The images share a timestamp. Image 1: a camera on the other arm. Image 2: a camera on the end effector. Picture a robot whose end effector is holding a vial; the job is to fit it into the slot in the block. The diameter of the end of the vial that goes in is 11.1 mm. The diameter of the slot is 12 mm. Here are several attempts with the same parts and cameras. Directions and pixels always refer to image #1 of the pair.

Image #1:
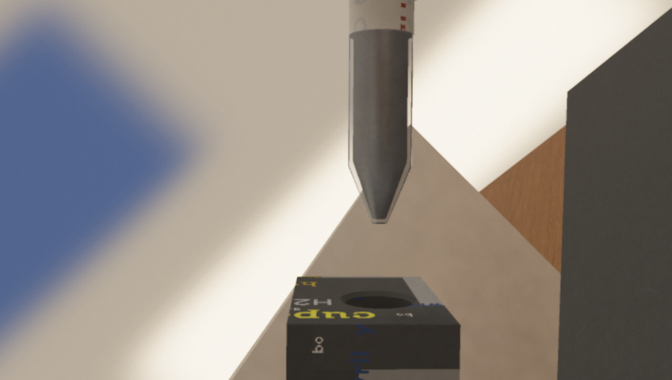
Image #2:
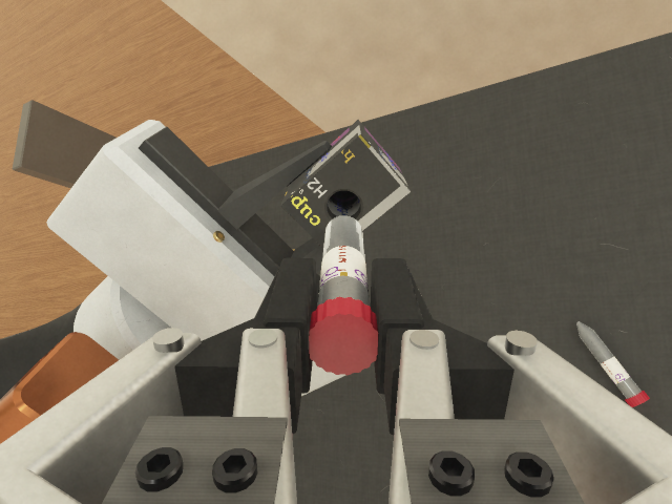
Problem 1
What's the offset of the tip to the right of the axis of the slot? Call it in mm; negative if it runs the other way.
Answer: 0.0
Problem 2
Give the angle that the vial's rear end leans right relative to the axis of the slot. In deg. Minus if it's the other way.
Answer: 0.0
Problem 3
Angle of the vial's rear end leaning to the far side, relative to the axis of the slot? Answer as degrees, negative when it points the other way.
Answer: 0.0
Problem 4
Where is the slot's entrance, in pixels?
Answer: [378, 299]
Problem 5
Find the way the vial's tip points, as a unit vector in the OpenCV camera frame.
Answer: [-0.01, 1.00, 0.05]

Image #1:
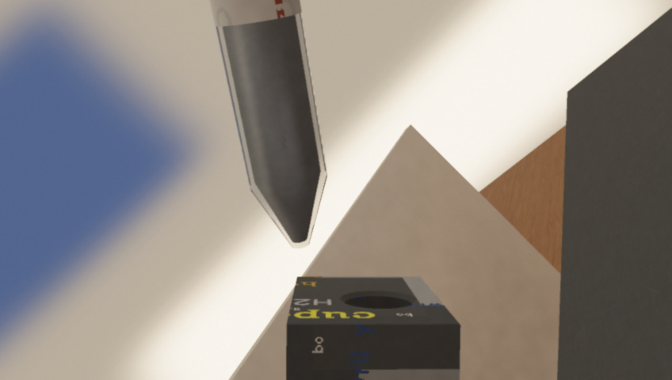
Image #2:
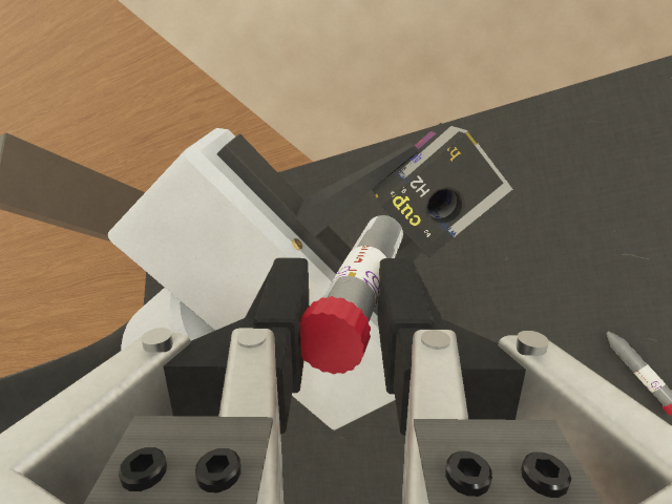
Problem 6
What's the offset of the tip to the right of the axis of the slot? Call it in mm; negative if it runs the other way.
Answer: -12.5
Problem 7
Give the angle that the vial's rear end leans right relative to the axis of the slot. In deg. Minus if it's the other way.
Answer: -8.5
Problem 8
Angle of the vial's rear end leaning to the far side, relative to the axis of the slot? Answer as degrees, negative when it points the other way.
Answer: -18.1
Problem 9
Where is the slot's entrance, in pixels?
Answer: [378, 299]
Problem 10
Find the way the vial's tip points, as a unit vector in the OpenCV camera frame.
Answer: [0.15, 0.92, 0.35]

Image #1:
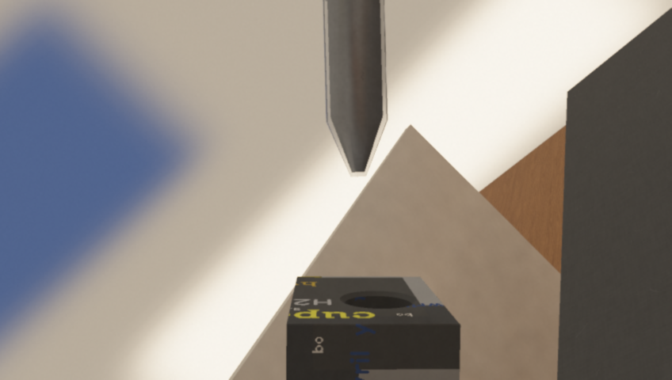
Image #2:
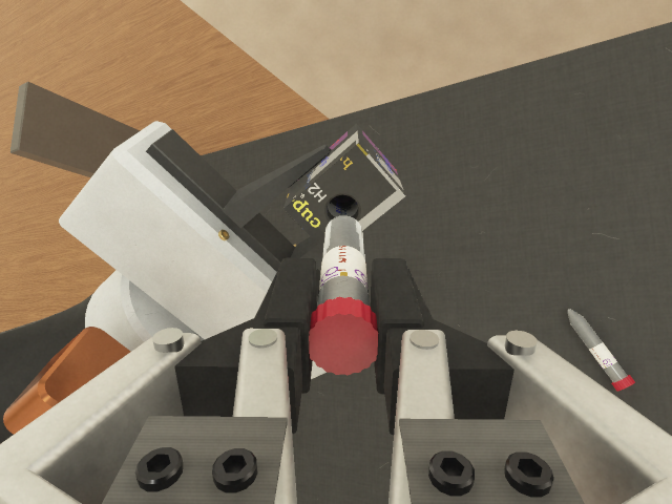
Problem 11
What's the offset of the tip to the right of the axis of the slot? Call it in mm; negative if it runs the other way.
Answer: -3.7
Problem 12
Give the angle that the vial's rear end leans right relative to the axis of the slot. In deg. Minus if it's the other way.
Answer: -2.1
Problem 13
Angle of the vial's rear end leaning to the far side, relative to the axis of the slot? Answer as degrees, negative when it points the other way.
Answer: 1.4
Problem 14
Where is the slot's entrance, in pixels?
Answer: [378, 299]
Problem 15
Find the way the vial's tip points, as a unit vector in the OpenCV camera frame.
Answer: [0.03, 1.00, 0.03]

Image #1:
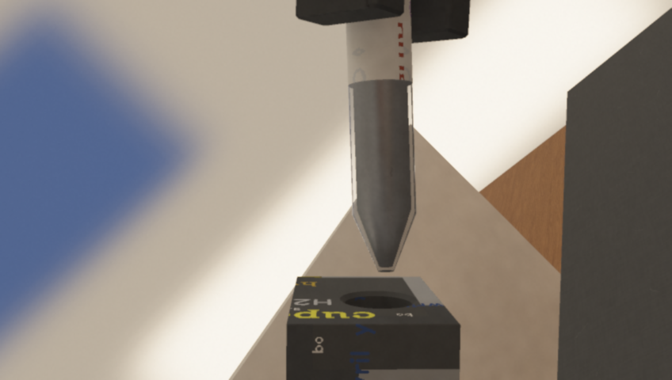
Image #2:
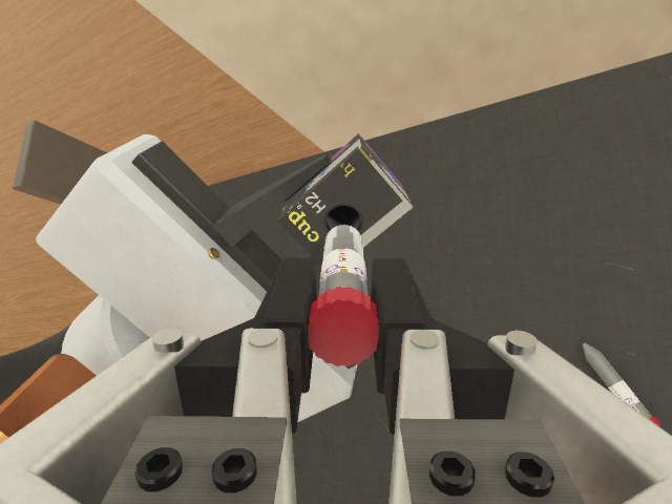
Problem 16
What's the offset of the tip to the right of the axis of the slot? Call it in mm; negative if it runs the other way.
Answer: 1.3
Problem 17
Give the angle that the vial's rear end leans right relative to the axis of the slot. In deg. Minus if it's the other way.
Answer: -2.4
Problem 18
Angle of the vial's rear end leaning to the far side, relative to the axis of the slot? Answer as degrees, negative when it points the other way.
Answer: 1.7
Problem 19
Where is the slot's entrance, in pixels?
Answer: [378, 299]
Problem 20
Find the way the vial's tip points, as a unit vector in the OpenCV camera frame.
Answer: [0.03, 1.00, 0.02]

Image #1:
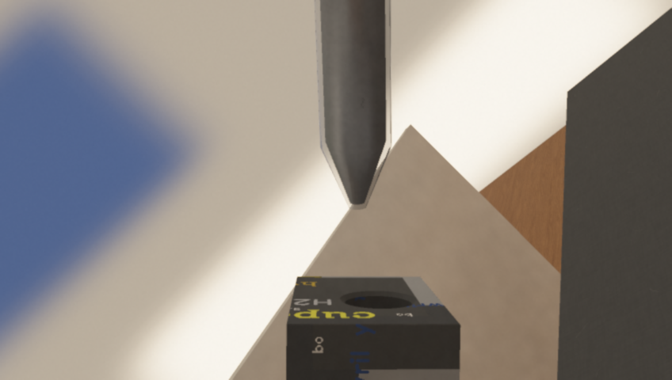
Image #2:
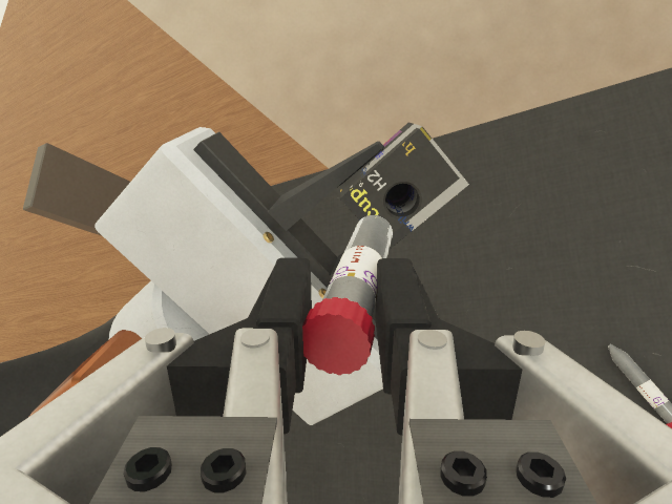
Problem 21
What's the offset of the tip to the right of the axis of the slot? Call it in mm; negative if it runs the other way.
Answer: -3.6
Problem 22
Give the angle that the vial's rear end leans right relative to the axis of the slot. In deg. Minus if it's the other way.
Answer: -1.5
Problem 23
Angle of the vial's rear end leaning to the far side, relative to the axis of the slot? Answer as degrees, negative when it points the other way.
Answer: -12.7
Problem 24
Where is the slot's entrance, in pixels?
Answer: [378, 299]
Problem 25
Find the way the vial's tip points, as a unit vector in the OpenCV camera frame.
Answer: [0.03, 0.96, 0.27]
